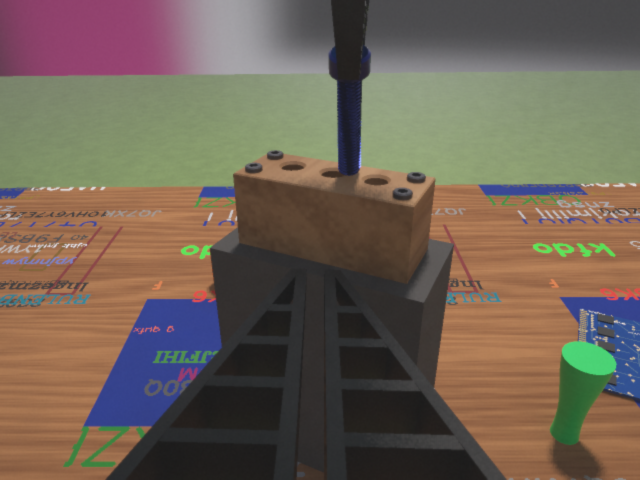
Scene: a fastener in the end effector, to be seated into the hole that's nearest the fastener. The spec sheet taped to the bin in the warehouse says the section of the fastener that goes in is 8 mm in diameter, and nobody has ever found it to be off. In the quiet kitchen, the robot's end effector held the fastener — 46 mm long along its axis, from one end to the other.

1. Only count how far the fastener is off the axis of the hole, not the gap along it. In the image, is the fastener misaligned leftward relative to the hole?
No

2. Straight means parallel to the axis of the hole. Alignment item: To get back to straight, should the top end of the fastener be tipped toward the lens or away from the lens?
The top end should be tipped 21.9° away from the lens.
